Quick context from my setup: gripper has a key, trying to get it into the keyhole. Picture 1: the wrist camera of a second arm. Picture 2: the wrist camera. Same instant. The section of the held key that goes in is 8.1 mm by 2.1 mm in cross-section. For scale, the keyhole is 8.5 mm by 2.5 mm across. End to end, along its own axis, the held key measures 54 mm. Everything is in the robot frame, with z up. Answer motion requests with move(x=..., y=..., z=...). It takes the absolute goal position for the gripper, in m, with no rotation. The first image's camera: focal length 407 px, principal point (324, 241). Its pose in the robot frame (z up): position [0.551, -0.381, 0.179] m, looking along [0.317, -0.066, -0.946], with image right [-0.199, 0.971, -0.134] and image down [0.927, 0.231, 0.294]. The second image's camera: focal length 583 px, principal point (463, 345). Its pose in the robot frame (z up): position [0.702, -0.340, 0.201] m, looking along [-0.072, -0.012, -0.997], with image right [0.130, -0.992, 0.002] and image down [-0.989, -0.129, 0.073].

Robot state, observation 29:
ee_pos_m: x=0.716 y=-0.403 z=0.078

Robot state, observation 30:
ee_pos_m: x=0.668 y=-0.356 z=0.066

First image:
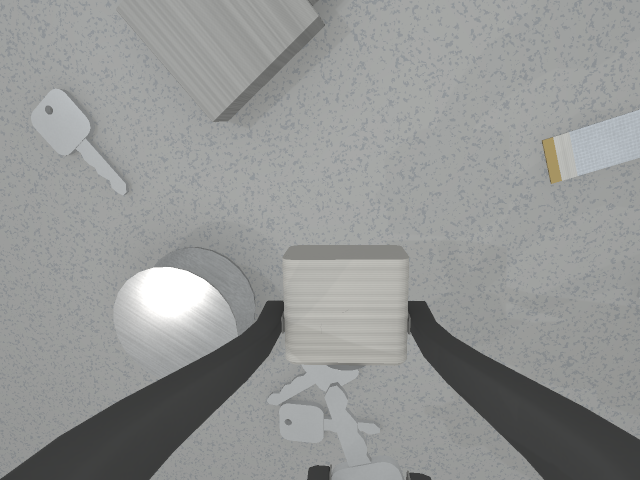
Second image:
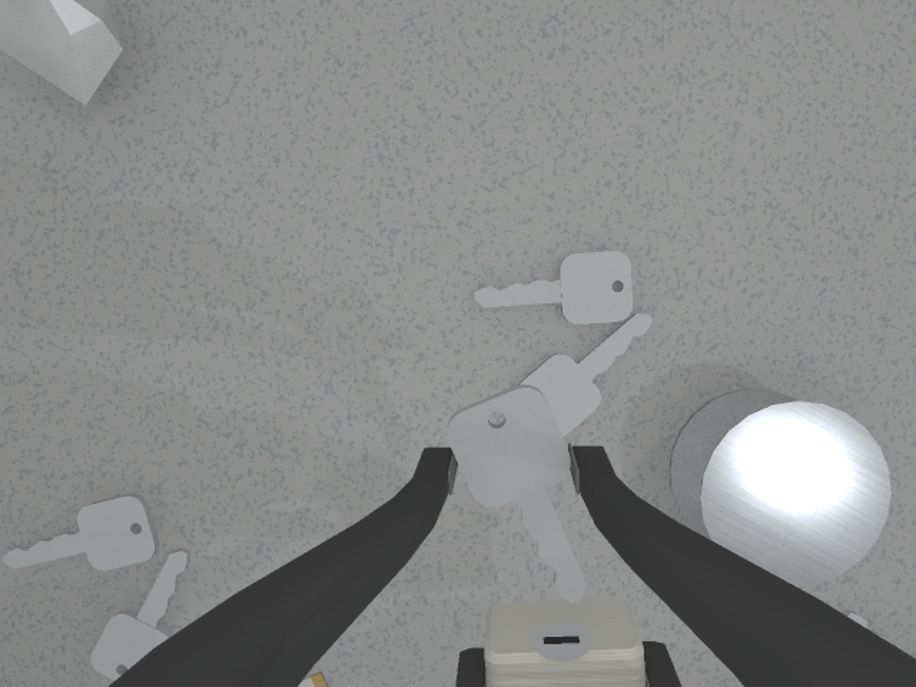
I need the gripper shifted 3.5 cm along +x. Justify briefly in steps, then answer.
Now at x=0.668 y=-0.356 z=0.066
Move by x=0.035 y=0.000 z=0.000
x: 0.668 + 0.035 = 0.703
y: -0.356 + 0.000 = -0.356
z: 0.066 + 0.000 = 0.066
So: move(x=0.703, y=-0.356, z=0.066)
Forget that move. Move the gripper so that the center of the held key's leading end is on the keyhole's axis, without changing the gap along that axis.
move(x=0.667, y=-0.352, z=0.067)
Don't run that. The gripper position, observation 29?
x=0.716 y=-0.403 z=0.078
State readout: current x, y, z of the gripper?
x=0.668 y=-0.356 z=0.066
